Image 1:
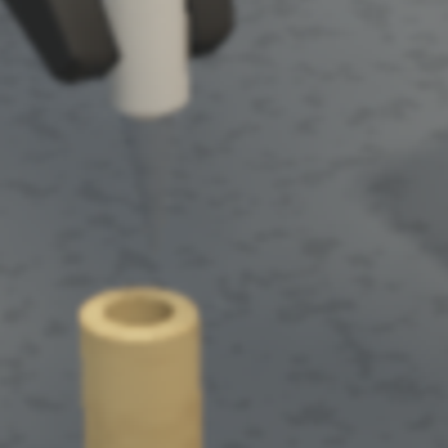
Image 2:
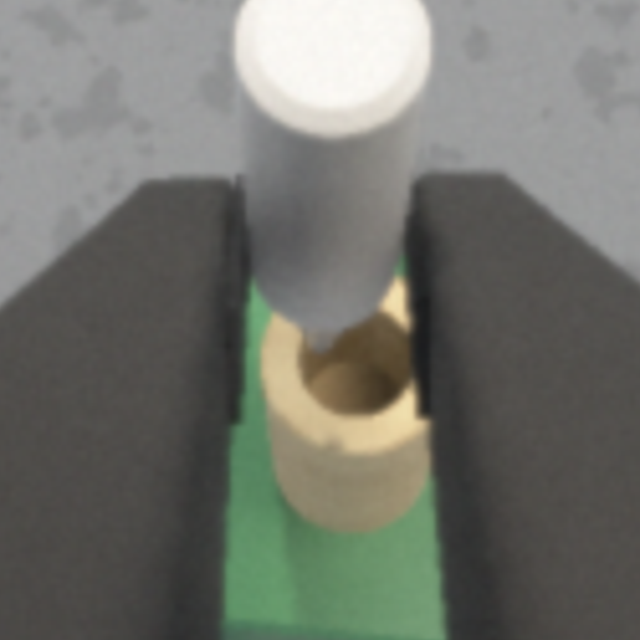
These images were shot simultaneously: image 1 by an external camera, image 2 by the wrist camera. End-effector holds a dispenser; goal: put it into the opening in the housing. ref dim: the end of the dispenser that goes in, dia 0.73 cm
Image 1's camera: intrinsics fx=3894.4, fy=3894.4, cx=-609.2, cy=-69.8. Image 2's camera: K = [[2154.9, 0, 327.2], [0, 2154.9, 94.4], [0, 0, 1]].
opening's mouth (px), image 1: x=138, y=311
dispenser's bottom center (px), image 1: x=154, y=250
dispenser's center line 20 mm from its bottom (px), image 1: x=148, y=102
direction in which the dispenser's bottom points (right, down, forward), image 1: [0.11, 0.93, 0.35]
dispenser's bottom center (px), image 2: x=320, y=342
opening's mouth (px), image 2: x=356, y=360
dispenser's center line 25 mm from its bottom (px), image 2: x=324, y=237
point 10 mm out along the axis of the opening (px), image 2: x=358, y=328
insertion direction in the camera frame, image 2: [0.00, 0.34, 0.94]
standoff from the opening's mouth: 8 mm
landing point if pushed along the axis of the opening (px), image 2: x=320, y=366
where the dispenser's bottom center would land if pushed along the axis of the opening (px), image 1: x=156, y=306
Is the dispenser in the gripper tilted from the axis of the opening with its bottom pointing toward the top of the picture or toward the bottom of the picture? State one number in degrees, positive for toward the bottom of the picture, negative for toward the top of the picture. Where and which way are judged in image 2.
1
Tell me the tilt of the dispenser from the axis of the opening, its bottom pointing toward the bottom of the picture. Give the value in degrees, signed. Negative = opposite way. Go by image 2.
1
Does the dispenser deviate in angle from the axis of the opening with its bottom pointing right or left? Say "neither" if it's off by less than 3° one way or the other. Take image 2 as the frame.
neither
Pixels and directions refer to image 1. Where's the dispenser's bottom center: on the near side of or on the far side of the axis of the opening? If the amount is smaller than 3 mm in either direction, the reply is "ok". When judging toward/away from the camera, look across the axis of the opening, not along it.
ok
